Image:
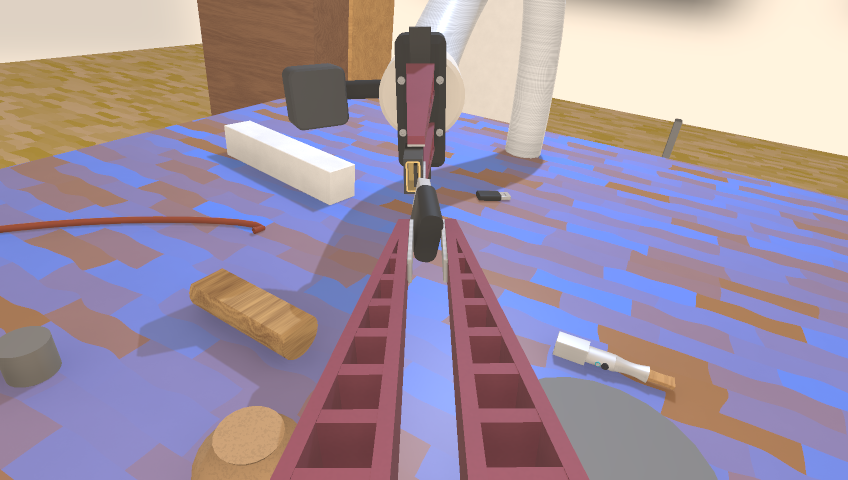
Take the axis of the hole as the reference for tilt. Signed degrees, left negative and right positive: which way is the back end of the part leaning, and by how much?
+4.7°
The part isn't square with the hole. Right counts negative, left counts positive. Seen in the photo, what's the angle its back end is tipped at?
-4.7°
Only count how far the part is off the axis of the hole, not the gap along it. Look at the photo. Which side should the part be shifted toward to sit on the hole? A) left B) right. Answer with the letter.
A
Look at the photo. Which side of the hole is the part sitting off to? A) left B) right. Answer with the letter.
B
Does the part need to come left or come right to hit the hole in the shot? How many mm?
Left, 3.5 mm
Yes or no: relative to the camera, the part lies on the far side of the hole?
No
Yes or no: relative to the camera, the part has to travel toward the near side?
No
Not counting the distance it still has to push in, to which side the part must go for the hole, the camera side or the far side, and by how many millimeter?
To the far side, 1.7 mm.
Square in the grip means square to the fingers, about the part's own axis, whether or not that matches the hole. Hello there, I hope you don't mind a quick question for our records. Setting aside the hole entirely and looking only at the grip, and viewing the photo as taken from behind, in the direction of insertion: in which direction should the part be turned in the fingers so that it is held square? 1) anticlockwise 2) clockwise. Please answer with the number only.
1
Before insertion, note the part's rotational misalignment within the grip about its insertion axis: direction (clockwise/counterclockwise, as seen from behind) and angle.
Clockwise, 11.9°
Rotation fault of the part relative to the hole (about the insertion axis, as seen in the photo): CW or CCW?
CW
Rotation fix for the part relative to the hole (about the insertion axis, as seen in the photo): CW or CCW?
CCW
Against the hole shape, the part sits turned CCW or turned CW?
CW
